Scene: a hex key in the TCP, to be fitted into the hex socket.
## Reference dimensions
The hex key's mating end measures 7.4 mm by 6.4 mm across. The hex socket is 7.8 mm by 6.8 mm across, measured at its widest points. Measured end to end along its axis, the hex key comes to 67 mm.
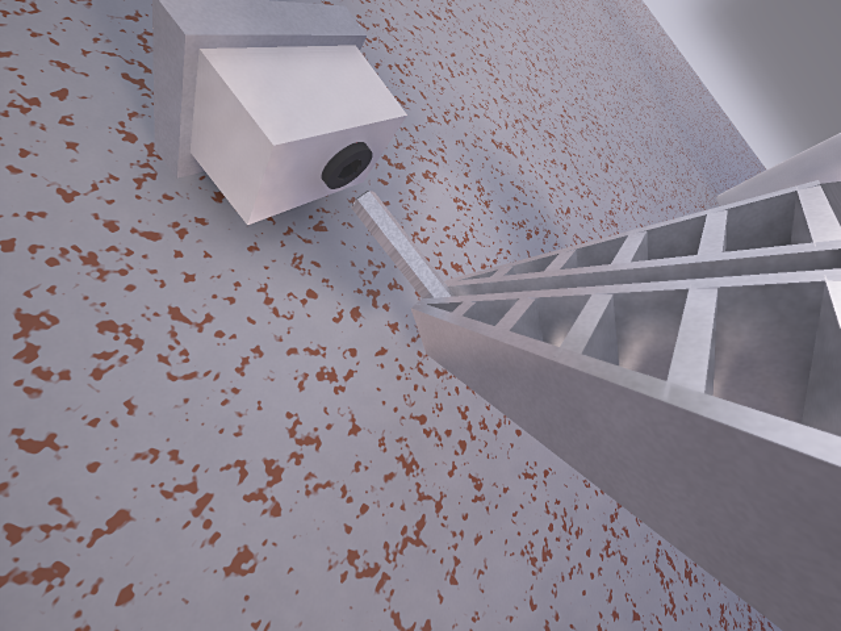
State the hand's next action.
Move the hex key 2.0 mm to the right and 1.9 mm away from the viewer. Then push it straight in.
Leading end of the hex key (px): [361, 198]
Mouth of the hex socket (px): [350, 170]
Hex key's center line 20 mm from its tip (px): [410, 260]
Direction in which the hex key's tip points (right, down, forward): [-0.62, -0.78, -0.06]
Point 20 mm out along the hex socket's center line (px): [397, 232]
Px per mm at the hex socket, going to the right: 3.9
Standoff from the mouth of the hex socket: 8.0 mm
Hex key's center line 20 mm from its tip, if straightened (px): [409, 261]
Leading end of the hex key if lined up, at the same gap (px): [369, 195]
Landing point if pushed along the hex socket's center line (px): [342, 173]
